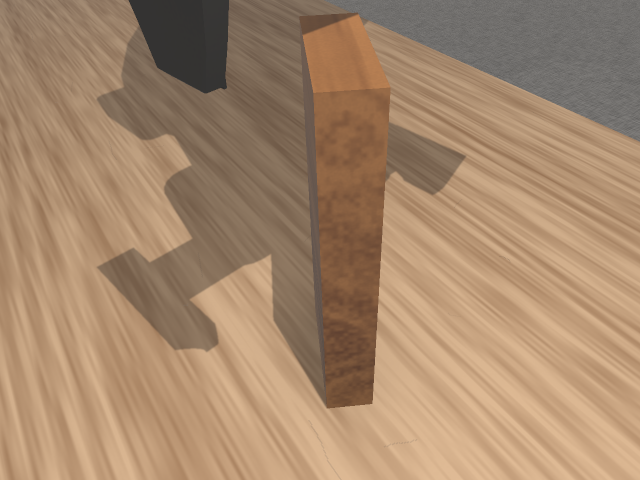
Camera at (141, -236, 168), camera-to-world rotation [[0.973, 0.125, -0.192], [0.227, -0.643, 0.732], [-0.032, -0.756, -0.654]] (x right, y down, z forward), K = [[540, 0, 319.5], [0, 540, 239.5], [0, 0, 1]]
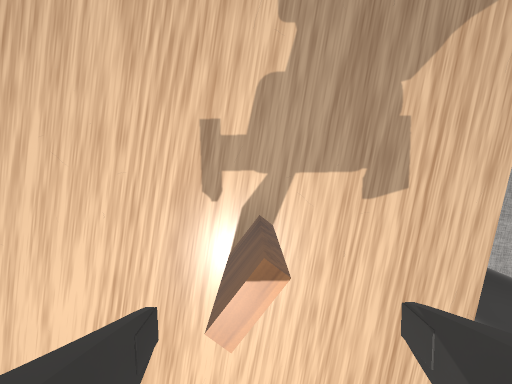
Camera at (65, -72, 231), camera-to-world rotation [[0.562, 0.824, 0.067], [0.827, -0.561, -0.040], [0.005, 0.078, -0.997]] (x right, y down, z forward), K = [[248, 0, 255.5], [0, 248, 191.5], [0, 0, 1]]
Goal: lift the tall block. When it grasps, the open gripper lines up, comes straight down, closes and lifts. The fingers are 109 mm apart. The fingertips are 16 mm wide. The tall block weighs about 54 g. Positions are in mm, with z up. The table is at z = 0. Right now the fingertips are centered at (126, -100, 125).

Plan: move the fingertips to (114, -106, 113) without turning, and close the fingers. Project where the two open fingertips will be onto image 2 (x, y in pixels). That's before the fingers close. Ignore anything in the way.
(142, 297) and (363, 292)

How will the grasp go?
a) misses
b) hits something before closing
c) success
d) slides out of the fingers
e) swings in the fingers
c

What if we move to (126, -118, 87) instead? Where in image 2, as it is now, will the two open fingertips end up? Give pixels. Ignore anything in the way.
(157, 302) and (338, 298)

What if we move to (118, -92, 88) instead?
(185, 268) and (369, 265)

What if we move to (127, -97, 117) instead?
(169, 312) and (397, 308)

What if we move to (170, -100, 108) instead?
(219, 371) and (425, 367)

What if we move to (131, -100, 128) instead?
(161, 337) and (411, 332)

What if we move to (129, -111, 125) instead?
(141, 342) and (382, 337)

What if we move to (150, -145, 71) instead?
(154, 339) and (315, 336)
